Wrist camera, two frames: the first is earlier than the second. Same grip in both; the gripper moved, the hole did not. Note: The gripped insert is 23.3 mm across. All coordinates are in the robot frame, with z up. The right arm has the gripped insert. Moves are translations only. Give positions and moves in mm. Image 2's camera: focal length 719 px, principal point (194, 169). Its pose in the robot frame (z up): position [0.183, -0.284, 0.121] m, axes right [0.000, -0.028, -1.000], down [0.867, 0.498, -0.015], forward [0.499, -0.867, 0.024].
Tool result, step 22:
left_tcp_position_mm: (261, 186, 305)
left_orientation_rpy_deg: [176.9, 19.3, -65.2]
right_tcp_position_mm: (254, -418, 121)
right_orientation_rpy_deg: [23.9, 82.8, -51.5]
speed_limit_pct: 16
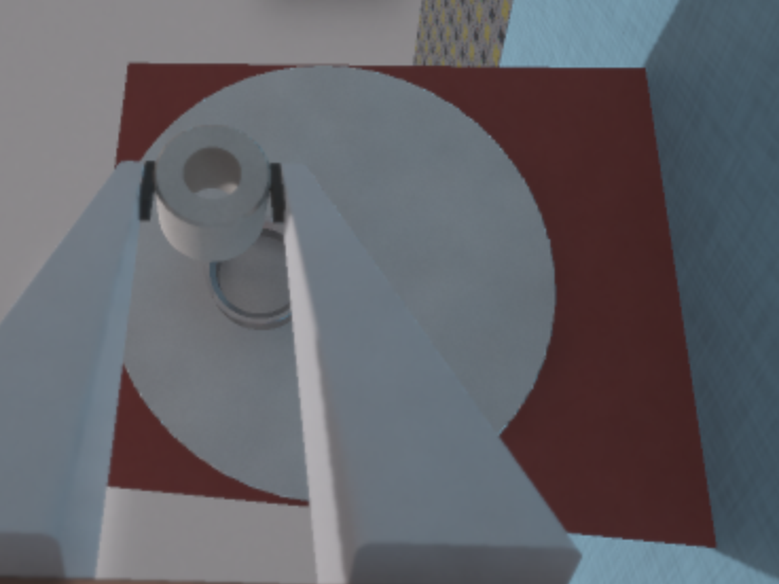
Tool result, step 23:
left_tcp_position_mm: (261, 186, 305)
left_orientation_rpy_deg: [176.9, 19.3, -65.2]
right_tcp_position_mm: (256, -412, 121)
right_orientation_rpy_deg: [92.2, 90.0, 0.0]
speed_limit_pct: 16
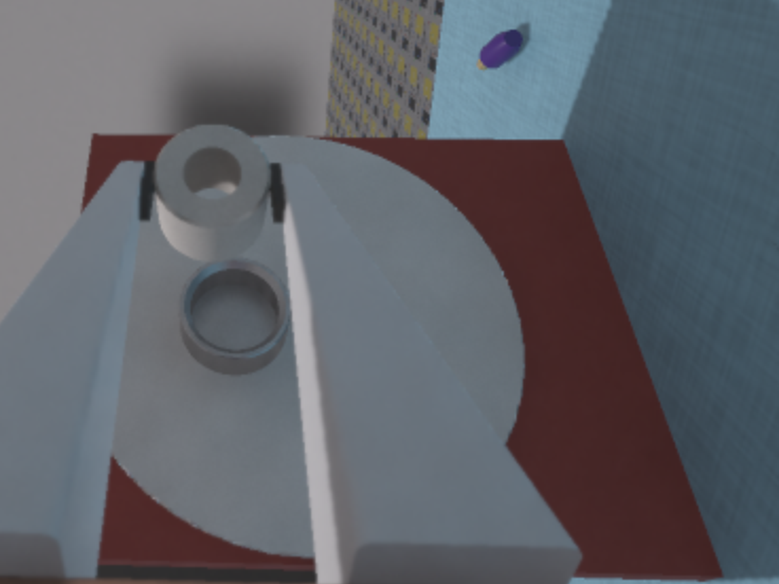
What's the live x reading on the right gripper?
256 mm
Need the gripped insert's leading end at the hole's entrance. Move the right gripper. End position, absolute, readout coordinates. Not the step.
(299, -431, 114)
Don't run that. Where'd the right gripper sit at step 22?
(254, -418, 121)
